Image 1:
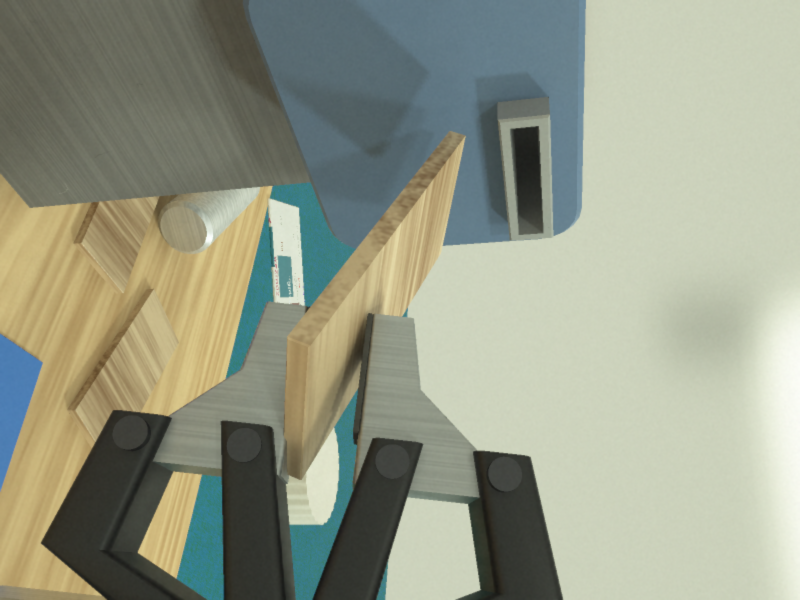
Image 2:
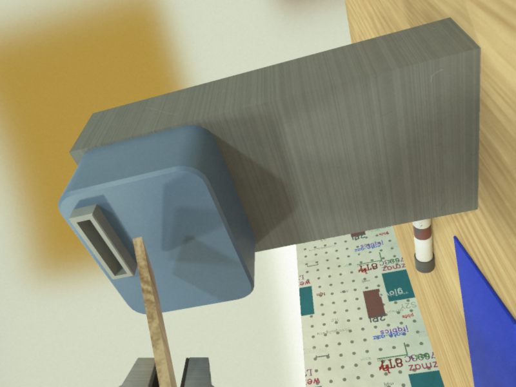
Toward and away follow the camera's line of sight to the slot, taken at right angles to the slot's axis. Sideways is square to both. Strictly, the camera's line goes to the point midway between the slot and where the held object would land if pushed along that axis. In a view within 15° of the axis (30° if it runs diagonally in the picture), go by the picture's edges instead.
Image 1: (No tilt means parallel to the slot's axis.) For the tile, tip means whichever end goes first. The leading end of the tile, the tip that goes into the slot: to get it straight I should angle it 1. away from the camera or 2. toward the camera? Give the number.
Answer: 2

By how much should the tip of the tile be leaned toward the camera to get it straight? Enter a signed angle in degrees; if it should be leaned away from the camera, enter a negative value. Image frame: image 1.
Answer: 17°

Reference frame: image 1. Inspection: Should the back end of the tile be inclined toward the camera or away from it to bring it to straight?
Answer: The back end should be inclined 17° away from the camera.

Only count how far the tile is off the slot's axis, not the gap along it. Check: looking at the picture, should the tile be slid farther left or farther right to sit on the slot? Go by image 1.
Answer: Farther right

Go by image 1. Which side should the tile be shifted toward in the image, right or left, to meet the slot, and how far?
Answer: Right, 16 mm

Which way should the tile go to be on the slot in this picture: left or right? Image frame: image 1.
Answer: right

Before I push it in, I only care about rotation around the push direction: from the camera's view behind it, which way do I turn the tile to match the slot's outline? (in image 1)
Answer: Counterclockwise

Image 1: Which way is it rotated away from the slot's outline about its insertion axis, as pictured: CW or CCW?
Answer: CW

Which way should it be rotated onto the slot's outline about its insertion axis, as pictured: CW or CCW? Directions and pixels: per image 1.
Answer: CCW

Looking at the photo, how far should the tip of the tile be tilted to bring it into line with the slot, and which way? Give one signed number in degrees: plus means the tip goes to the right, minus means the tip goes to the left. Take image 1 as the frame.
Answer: -16°

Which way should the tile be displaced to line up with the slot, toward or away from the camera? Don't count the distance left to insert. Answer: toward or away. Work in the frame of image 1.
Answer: away

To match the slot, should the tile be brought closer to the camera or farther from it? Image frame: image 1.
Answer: Farther

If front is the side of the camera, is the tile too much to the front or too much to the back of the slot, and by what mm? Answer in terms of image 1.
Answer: Too much to the front, 2 mm.
